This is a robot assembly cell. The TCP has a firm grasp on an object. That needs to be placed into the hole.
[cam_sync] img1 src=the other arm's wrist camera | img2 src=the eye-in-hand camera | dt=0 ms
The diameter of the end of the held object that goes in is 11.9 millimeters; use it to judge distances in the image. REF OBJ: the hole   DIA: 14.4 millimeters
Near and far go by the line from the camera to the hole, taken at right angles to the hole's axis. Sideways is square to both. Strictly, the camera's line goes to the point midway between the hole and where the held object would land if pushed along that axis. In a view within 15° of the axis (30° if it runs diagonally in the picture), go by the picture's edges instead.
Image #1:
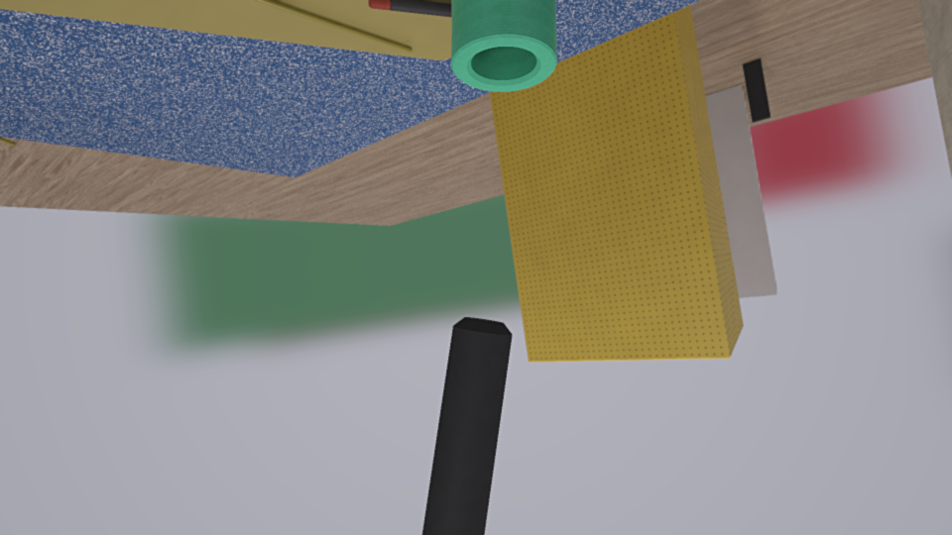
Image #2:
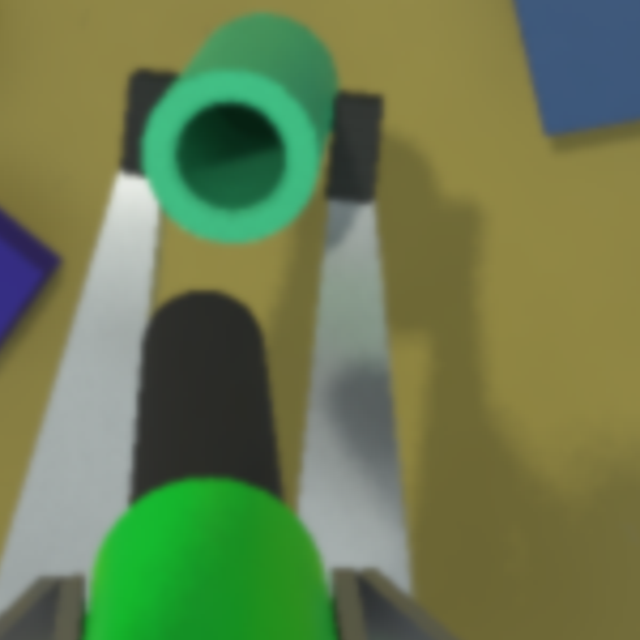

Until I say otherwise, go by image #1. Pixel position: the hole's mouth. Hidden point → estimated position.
(503, 67)
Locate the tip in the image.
(484, 320)
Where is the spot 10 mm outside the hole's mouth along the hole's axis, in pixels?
(503, 112)
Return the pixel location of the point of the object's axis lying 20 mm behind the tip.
(469, 421)
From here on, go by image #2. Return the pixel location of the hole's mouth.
(229, 157)
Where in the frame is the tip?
(203, 342)
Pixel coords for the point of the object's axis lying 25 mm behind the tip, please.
(205, 448)
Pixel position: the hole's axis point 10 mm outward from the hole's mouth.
(220, 177)
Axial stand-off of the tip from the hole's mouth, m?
0.055 m
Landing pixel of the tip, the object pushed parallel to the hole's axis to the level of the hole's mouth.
(260, 193)
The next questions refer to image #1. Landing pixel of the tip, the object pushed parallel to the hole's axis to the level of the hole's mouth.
(484, 57)
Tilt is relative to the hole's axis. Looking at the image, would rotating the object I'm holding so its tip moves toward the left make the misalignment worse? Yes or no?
No
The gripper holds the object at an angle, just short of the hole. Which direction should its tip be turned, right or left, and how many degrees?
Left, 8 degrees
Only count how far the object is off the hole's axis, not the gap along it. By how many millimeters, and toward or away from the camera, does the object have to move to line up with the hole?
4 mm away from the camera.
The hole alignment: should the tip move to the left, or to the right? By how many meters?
0.004 m right
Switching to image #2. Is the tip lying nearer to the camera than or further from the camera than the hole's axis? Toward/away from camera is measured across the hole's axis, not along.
Further
